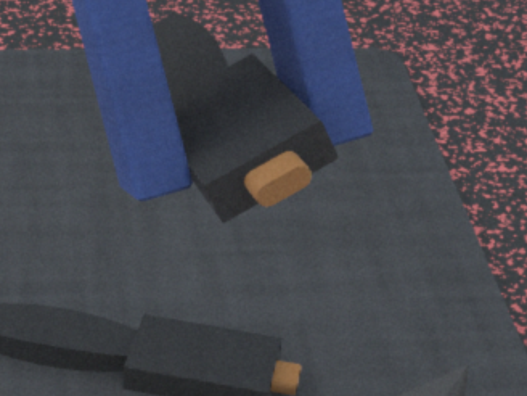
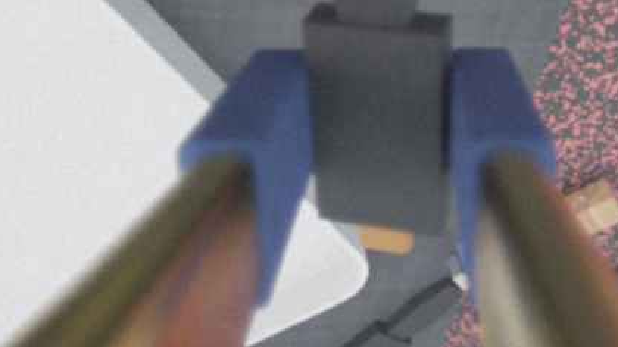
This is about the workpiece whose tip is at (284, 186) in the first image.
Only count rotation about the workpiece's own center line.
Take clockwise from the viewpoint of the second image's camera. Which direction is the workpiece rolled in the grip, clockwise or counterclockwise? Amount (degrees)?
Clockwise, 14 degrees
